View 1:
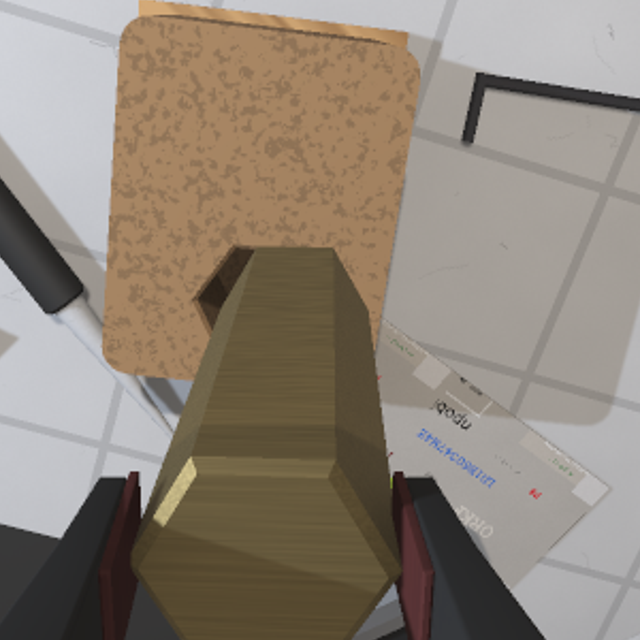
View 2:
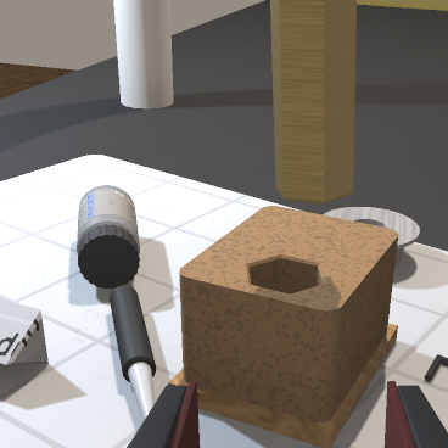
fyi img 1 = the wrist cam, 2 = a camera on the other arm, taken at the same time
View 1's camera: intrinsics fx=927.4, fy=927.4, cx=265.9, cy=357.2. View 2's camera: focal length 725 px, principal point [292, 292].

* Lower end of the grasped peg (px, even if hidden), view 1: [294, 307]
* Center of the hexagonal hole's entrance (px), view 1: [262, 307]
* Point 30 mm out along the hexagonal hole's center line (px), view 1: [261, 357]
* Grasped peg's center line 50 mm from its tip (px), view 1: [281, 419]
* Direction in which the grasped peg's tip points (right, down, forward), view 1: [0.06, -0.34, 0.94]
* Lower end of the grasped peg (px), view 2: [313, 192]
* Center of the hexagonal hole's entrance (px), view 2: [285, 273]
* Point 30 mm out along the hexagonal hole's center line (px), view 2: [288, 189]
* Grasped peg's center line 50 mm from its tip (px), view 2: [312, 33]
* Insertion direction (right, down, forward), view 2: [-0.04, 0.88, 0.47]
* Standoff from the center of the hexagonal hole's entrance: 0.0270 m
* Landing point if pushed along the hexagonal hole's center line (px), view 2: [309, 265]
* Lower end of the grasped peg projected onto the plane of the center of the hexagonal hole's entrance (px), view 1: [291, 268]
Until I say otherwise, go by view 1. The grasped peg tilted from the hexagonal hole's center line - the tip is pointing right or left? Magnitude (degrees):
Right, 3 degrees
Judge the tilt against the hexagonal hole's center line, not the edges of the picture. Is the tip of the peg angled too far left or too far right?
Too far right
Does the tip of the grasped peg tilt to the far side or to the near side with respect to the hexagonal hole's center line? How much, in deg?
Far side, 1 degree
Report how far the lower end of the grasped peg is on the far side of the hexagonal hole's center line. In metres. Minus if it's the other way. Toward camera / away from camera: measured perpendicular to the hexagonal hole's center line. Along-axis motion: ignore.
-0.0085
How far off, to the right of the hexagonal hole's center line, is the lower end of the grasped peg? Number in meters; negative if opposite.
0.0063
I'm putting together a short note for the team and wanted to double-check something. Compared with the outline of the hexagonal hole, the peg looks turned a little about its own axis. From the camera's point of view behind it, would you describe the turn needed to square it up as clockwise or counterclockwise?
Clockwise
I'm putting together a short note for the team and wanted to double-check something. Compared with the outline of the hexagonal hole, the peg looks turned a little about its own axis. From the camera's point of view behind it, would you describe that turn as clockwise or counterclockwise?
Counterclockwise
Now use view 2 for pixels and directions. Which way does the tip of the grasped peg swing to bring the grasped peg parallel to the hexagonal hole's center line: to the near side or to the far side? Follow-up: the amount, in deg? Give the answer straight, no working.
Far side, 1 degree
